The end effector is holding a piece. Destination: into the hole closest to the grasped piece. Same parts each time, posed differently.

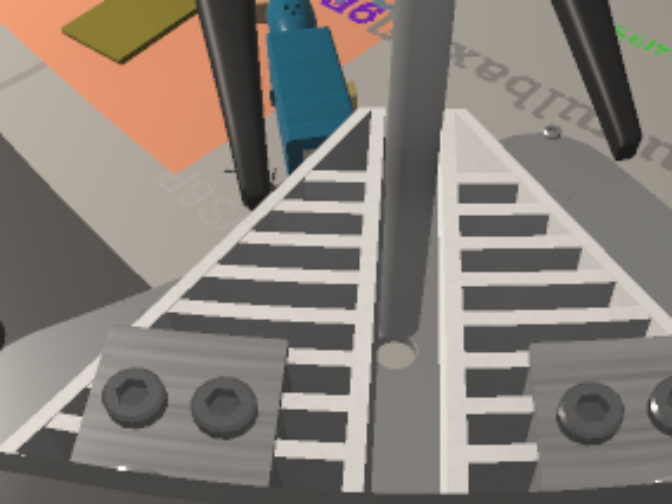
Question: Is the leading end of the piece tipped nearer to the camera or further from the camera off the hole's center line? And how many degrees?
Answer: Nearer, 1°

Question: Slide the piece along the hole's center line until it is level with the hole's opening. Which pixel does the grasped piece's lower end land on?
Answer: (395, 370)

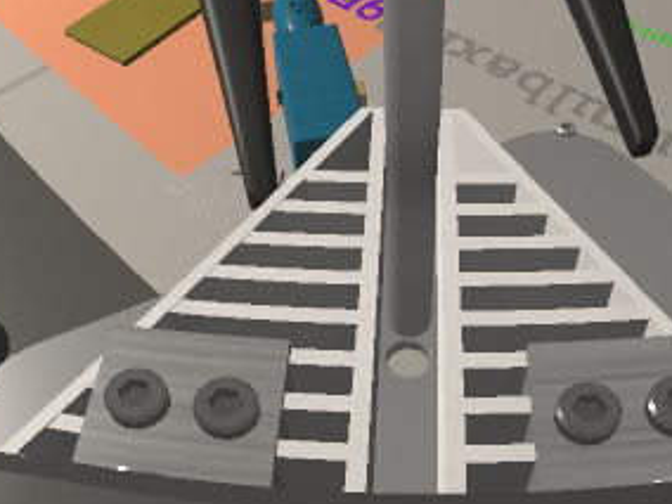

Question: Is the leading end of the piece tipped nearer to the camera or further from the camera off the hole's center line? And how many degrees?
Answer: 0°

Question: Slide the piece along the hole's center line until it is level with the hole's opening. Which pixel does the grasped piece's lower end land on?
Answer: (408, 358)
